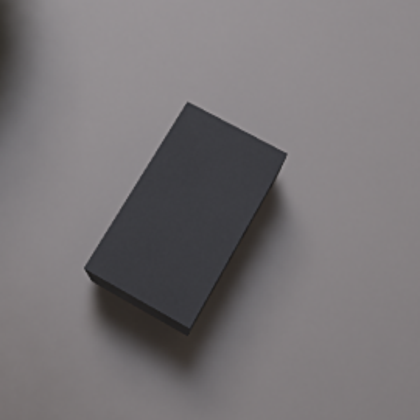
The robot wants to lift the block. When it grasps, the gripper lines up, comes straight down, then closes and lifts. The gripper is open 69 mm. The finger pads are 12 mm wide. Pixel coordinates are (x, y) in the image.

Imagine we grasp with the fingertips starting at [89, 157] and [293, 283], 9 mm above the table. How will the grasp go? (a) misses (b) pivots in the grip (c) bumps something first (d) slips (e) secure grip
e
